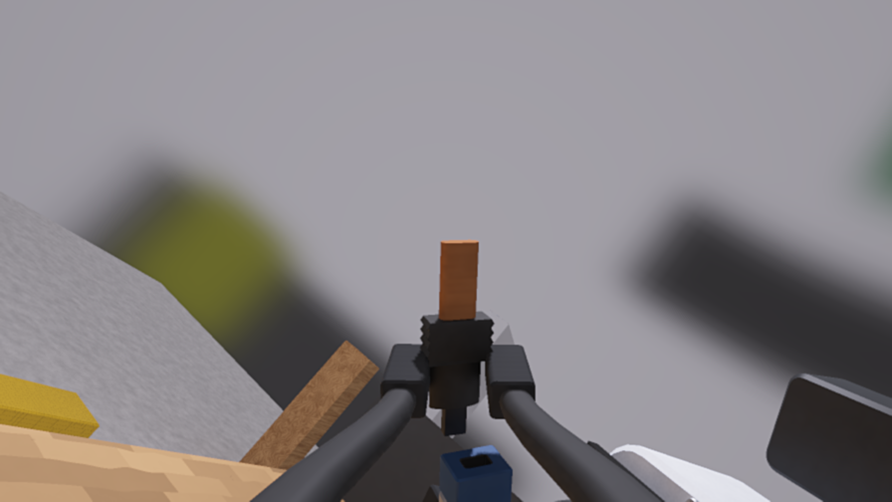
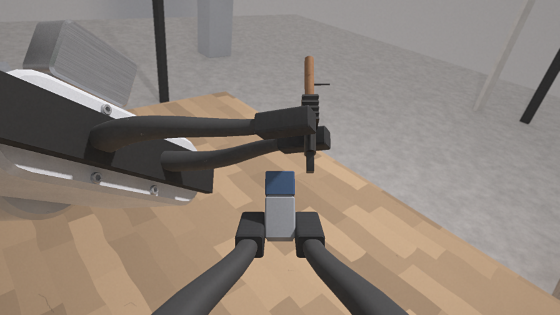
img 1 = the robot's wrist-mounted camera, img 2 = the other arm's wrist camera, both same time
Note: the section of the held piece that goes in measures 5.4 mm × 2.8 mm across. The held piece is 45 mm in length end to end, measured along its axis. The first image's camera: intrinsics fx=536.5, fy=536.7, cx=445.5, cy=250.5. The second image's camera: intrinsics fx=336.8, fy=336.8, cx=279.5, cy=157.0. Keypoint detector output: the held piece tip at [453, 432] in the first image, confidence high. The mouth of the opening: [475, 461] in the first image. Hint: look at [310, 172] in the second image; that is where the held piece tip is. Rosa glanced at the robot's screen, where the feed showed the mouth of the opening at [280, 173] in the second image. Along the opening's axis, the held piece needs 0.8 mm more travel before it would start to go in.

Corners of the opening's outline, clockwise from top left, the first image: [459, 459], [485, 454], [492, 463], [465, 468]
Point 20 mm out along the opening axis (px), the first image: [480, 373]
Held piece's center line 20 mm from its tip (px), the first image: [456, 350]
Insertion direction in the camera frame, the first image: [-0.03, 0.98, 0.19]
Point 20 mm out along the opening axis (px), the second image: [280, 122]
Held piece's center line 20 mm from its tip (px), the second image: [309, 121]
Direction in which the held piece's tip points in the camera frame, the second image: [-0.01, 0.98, -0.22]
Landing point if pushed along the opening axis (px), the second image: [310, 174]
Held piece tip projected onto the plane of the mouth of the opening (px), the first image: [453, 435]
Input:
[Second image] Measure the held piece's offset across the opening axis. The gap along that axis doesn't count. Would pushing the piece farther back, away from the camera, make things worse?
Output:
Yes
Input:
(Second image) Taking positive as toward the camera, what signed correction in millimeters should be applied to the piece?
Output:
+1.4 mm
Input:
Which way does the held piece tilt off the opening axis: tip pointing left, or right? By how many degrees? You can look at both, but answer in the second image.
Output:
0 degrees
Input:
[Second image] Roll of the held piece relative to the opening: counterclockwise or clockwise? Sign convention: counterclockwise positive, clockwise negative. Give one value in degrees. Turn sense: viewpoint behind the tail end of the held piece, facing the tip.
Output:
-2
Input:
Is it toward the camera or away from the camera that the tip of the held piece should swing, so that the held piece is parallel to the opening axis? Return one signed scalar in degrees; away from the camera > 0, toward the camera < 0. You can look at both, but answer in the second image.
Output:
0
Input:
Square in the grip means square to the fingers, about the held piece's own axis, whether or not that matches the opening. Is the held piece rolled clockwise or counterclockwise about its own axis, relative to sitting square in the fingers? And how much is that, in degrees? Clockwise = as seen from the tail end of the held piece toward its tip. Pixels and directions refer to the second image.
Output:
20 degrees counterclockwise
